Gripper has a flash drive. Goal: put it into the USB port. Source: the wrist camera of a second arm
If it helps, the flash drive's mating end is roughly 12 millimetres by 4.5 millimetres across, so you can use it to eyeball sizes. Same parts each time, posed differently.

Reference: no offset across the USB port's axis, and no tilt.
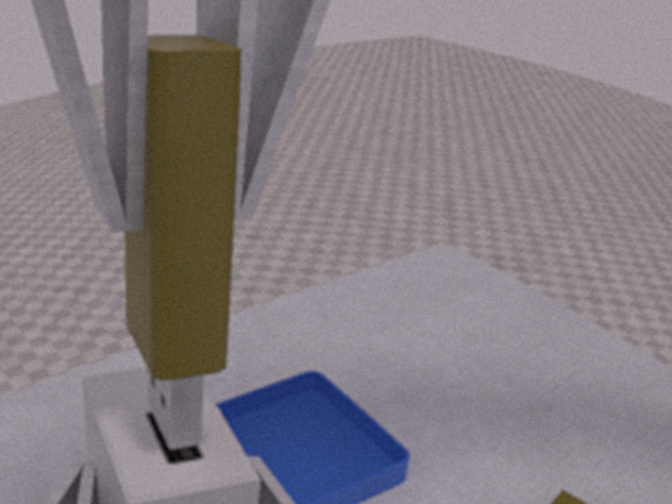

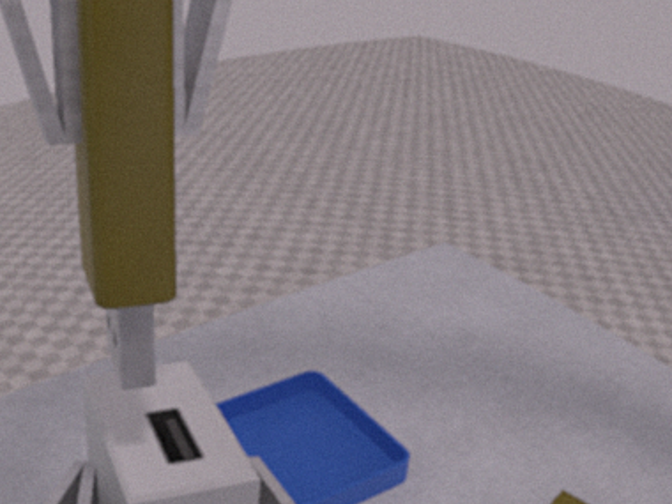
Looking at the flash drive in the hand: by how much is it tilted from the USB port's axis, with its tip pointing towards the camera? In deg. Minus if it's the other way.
3

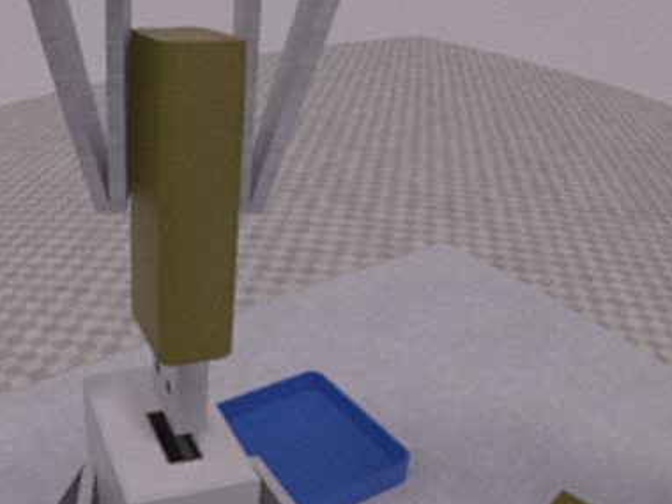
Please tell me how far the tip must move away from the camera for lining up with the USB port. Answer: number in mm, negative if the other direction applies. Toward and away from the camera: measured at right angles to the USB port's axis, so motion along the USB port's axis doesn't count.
-2
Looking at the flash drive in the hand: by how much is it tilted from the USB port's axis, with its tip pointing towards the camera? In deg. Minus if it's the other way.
0

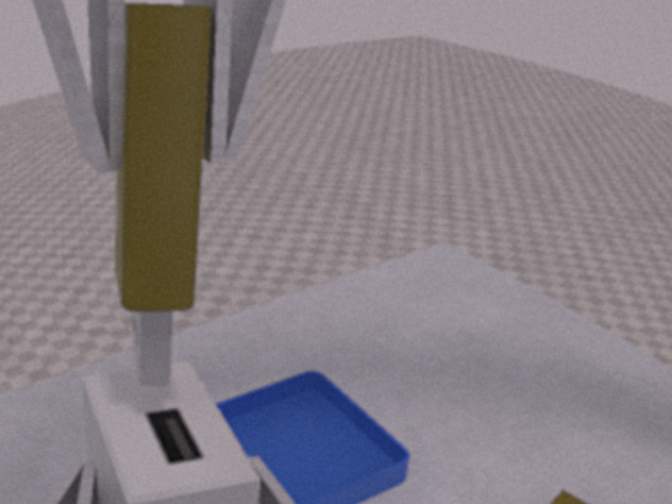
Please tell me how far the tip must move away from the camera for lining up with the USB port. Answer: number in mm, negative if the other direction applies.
-9
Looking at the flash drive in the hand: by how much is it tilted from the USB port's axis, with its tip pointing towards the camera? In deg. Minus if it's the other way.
4

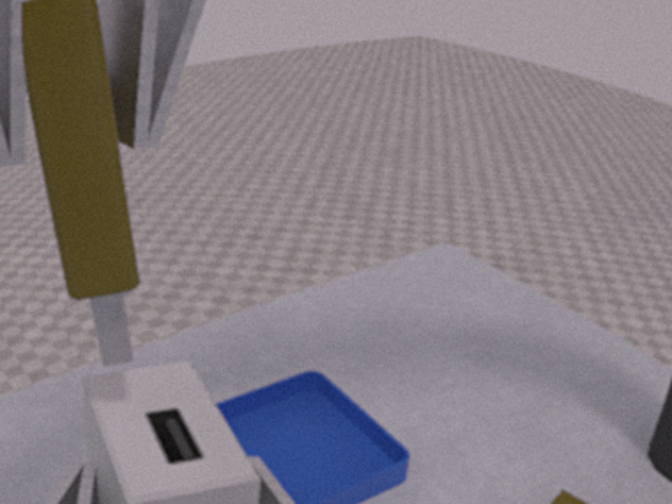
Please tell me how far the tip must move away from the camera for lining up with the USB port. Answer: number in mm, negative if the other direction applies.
-12
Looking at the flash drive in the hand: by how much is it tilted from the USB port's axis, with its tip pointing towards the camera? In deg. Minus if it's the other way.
-2

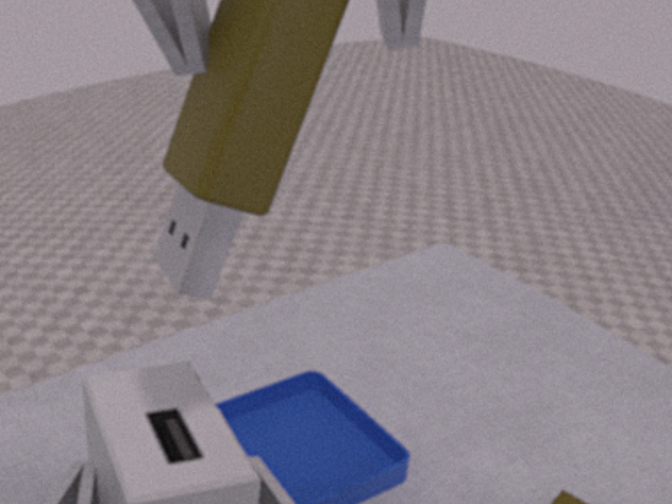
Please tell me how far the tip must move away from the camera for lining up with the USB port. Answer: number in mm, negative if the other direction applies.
-2
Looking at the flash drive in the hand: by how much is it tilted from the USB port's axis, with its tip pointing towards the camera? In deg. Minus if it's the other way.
8

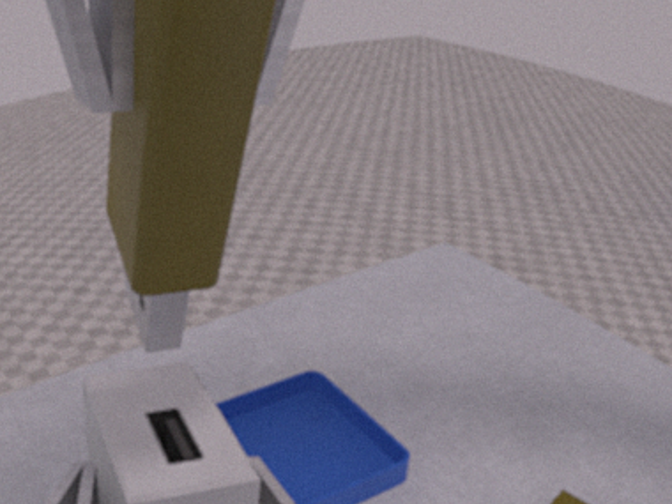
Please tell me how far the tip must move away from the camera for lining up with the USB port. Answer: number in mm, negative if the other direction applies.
1
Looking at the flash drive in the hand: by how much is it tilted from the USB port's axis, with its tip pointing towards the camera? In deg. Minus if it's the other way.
-21
